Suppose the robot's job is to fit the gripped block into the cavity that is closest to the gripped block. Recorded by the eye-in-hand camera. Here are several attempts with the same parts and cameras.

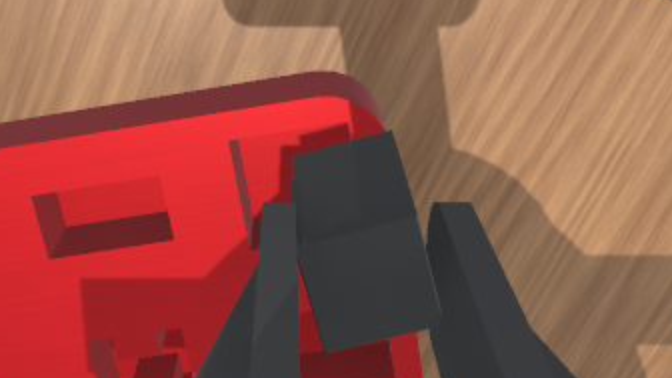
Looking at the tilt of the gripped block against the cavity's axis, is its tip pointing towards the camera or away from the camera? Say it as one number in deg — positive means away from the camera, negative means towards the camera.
0

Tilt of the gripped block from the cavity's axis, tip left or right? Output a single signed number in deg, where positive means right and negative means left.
0

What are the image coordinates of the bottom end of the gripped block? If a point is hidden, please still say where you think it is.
[354, 189]

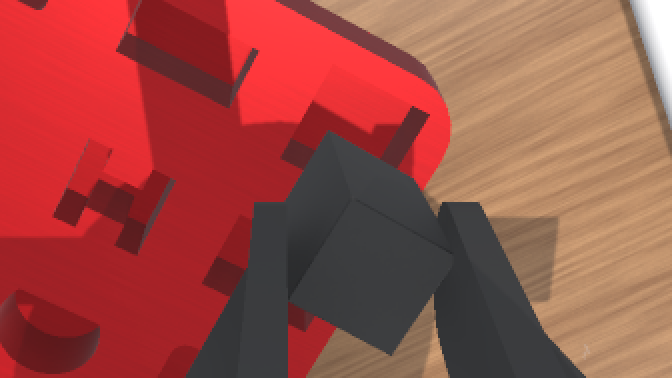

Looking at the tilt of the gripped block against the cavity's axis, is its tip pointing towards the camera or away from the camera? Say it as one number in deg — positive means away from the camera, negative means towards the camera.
4

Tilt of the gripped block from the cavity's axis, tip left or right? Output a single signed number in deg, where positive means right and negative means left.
-3

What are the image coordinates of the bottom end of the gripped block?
[345, 196]

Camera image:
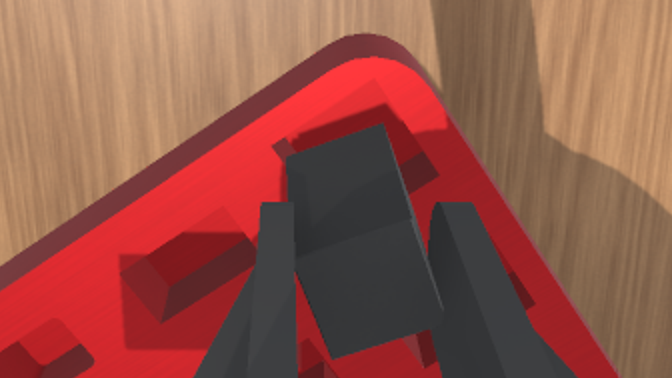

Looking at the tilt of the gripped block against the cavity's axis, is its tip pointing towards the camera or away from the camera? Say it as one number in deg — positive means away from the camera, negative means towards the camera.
-2

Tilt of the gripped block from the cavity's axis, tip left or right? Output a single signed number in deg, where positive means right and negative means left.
-1

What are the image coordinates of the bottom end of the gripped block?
[350, 183]
